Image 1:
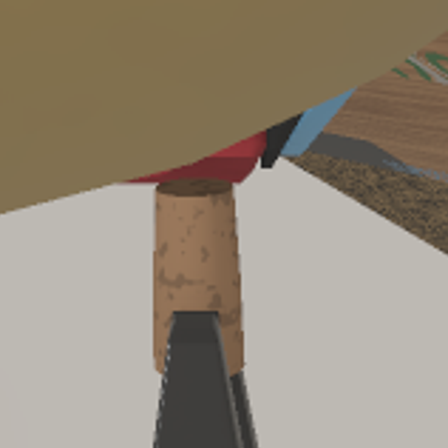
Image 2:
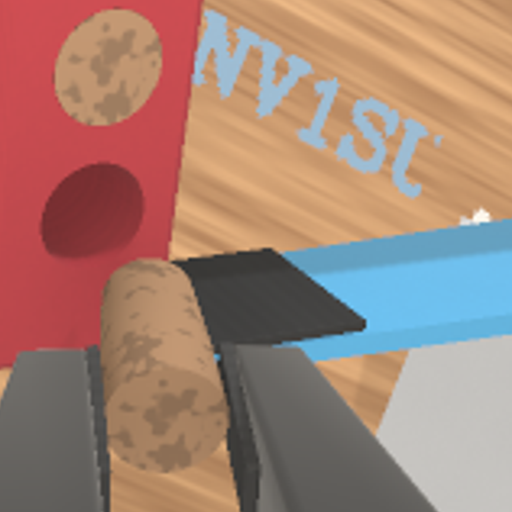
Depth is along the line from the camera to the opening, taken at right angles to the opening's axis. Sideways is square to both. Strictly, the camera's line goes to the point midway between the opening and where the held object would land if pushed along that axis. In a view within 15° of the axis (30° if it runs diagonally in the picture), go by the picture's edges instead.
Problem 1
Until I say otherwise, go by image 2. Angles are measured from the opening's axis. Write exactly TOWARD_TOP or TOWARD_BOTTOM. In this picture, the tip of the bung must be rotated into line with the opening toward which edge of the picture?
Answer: TOWARD_BOTTOM

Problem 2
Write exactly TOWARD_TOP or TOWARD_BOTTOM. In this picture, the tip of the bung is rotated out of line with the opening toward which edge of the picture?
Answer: TOWARD_TOP

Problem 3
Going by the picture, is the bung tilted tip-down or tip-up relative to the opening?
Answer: tip-up

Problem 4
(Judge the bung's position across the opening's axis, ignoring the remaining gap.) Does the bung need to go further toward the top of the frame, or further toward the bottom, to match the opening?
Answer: Further toward the top

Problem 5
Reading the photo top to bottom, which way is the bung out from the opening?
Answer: Toward the bottom

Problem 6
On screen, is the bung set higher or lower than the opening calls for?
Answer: lower

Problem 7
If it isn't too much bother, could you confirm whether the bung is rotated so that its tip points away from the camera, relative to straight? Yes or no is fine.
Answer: Yes

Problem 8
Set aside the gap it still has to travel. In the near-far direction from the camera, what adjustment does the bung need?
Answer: Move it nearer the camera.

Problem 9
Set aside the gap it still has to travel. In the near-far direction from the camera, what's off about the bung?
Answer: It's too far from the camera.

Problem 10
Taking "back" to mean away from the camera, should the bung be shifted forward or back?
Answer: forward
